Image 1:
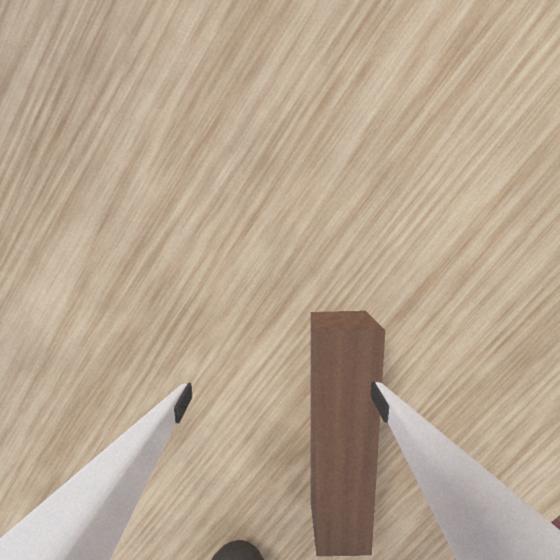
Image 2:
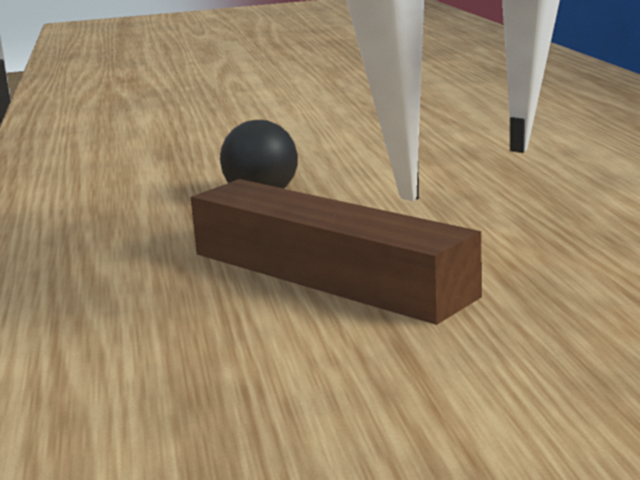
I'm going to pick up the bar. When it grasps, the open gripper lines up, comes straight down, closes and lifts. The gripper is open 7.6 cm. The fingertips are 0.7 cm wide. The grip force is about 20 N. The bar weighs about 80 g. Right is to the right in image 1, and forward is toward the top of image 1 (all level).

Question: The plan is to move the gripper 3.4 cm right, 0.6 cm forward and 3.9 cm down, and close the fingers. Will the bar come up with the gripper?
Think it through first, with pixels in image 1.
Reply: Open fingertips: (273, 338) and (407, 337)
Their height above the table: 0.7 cm
Way in: clear.
The fingers overlap it by 2.2 cm from their tips.
Width at the pads: 3.2 cm
Once gripped, the pads press on it head-on.
Weight: about 80 g
Center of mass: (341, 433), 5.6 cm horizontally from the middle of where it's gripped
The pads can hold that.
Answer: Yes.
